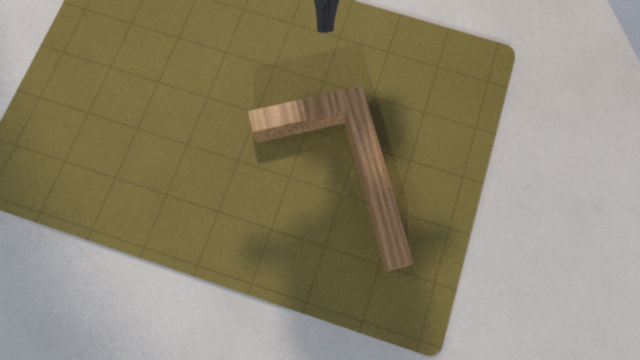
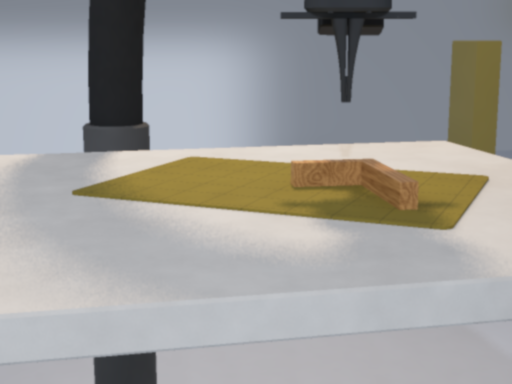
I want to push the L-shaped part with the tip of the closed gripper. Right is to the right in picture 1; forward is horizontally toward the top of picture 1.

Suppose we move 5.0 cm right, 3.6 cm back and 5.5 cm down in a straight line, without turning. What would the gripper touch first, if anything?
Nothing
